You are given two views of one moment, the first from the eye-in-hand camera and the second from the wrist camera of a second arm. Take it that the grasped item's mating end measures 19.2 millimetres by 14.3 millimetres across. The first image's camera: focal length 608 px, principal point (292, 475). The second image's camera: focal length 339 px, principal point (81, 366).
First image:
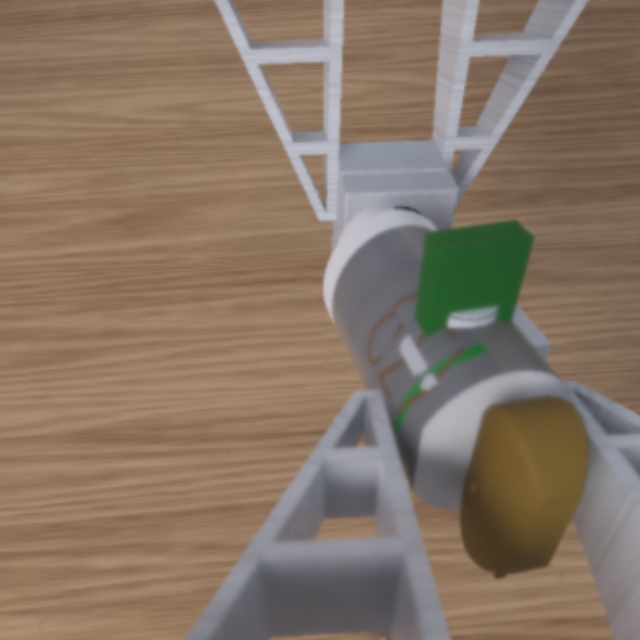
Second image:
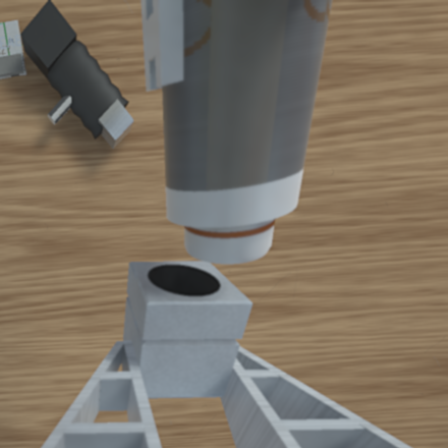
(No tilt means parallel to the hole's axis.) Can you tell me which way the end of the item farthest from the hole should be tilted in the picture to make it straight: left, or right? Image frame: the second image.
Right

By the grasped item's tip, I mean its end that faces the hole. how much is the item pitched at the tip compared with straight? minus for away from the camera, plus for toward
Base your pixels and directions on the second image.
-5°

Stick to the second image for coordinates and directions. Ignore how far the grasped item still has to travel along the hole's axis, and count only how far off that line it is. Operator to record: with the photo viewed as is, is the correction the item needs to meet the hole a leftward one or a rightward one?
Leftward

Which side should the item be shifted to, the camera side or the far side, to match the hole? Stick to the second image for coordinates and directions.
The far side, 2.1 mm.

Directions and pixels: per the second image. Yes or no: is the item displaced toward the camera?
Yes
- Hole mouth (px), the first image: (395, 258)
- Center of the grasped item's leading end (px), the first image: (372, 258)
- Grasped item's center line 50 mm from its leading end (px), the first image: (499, 462)
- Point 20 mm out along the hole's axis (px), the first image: (412, 320)
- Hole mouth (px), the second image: (182, 278)
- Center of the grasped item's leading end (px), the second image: (224, 246)
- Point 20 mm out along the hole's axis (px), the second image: (201, 170)
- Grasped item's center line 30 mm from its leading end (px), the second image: (238, 29)
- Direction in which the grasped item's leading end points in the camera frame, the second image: [0.18, 0.80, 0.57]
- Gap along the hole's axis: 7.7 mm
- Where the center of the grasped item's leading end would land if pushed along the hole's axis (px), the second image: (215, 286)
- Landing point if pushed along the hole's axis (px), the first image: (367, 237)

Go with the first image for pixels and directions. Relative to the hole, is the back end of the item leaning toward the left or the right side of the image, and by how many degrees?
Toward the right side, 10 degrees
